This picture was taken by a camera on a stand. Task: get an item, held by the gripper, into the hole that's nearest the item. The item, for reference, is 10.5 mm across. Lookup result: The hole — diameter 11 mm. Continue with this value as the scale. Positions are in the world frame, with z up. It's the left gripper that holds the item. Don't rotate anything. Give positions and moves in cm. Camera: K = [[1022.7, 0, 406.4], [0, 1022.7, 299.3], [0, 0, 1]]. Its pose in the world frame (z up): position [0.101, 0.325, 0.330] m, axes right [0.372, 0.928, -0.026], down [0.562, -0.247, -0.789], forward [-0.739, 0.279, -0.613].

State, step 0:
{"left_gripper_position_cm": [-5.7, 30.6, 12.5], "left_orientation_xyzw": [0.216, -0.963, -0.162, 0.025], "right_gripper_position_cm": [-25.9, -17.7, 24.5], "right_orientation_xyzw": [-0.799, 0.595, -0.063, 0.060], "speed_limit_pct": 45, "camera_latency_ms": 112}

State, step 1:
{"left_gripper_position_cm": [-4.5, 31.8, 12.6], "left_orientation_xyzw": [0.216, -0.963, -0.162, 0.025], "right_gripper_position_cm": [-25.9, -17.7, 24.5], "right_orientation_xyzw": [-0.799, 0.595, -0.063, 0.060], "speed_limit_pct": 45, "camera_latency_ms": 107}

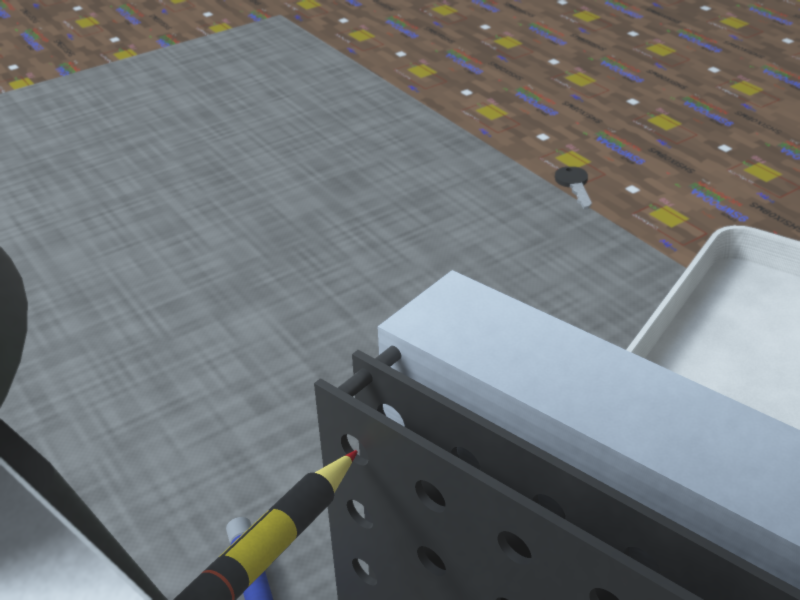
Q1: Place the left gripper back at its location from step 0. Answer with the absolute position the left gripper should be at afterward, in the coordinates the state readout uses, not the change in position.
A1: [-5.7, 30.6, 12.5]
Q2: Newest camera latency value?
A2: 107 ms
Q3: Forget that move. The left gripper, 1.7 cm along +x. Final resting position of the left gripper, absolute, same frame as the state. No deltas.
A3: [-2.8, 31.8, 12.6]
